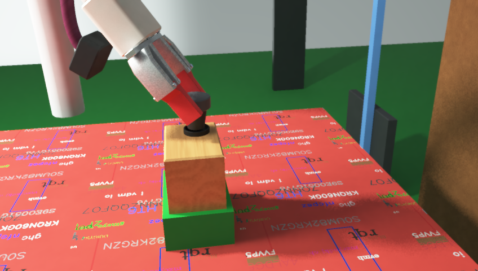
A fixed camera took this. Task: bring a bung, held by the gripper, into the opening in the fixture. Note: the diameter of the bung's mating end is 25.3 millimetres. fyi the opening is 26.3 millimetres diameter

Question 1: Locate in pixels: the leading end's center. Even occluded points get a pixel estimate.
(196, 126)
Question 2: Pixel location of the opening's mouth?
(196, 127)
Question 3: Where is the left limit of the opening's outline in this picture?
(184, 128)
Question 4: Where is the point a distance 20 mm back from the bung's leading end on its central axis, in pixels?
(195, 110)
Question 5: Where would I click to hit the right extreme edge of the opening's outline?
(208, 126)
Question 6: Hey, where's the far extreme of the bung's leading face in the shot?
(195, 123)
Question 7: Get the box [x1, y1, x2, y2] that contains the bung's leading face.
[187, 123, 204, 130]
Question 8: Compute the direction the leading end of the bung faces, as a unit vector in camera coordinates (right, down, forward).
[0.02, 0.92, 0.39]
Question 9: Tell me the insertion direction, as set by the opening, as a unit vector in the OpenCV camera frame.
[0.02, 0.92, 0.39]
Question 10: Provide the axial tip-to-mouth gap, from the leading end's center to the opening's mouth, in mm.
1.3
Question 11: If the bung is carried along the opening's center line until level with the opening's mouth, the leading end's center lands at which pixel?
(196, 127)
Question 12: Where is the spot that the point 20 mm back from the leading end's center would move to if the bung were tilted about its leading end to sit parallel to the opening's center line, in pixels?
(195, 110)
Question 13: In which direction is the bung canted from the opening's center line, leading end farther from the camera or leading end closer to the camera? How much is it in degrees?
0 degrees
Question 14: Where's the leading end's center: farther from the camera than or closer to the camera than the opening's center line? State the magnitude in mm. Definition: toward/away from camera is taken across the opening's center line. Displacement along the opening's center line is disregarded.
Unclear from this view: probably between 10.0 mm closer and 3.0 mm farther. I'd look again from closer, or from another side.
